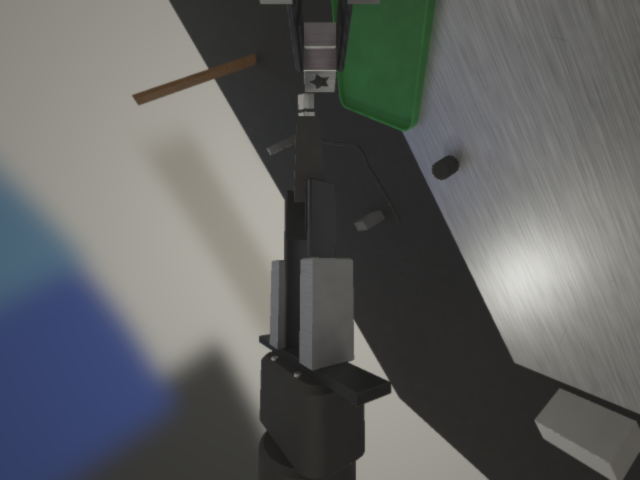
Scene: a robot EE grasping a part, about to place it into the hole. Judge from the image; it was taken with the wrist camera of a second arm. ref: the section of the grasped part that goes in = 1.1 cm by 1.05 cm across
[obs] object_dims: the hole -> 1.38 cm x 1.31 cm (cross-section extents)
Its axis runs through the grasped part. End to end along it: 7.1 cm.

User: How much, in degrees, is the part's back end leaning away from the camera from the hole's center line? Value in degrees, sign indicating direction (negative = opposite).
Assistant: 23.9
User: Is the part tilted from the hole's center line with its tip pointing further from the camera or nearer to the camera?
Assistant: Nearer
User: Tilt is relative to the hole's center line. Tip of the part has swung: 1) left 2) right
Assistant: 1
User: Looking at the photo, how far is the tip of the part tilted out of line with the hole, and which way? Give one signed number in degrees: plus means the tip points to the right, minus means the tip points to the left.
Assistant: -2.0°
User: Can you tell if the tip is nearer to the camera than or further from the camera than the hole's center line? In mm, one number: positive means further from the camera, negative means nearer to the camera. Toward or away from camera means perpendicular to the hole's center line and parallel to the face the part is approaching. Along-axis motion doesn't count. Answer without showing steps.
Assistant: 7.4
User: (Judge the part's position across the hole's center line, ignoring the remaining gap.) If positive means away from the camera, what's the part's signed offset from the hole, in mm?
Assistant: +7.4 mm
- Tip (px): (306, 94)
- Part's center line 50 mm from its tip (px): (309, 171)
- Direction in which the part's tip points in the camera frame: [-0.02, -0.95, -0.30]
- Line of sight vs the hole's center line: 51.6°
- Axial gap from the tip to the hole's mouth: 3.7 mm
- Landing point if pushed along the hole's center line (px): (306, 89)
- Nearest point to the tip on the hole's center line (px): (319, 87)
